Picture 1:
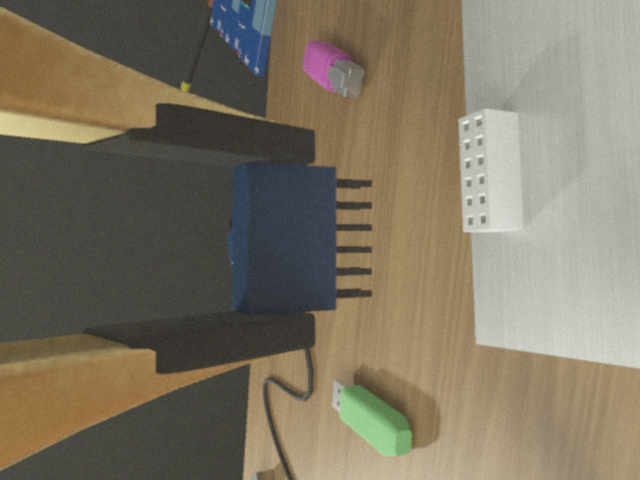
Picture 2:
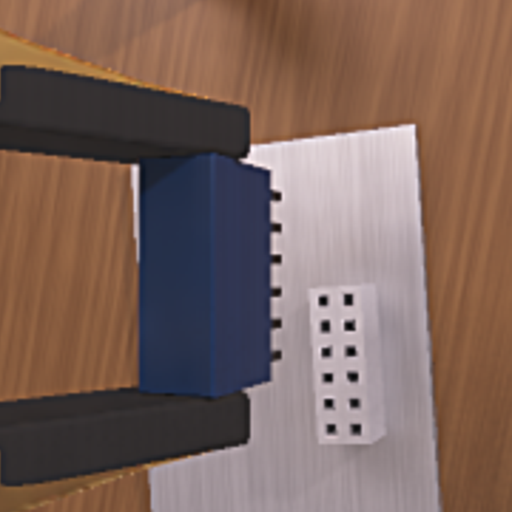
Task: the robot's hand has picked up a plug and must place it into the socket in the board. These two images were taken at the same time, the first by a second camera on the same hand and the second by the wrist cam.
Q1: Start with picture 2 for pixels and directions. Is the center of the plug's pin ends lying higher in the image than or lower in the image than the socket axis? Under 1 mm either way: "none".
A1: higher

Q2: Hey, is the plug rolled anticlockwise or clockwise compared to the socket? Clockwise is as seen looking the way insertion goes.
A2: clockwise

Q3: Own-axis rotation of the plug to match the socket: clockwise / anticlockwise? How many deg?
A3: 4 degrees anticlockwise
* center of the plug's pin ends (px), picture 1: [364, 238]
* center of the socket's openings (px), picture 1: [473, 171]
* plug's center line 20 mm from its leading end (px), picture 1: [285, 238]
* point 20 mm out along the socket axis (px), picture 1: [410, 167]
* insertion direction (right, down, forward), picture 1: [0.91, 0.00, 0.42]
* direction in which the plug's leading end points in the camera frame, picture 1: [0.91, 0.00, 0.42]
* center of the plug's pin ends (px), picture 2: [263, 275]
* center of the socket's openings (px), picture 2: [339, 365]
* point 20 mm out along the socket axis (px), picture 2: [303, 375]
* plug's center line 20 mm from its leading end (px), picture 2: [209, 275]
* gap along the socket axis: 3.39 cm
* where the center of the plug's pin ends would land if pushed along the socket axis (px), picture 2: [329, 275]
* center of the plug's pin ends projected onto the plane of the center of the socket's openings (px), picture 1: [478, 238]
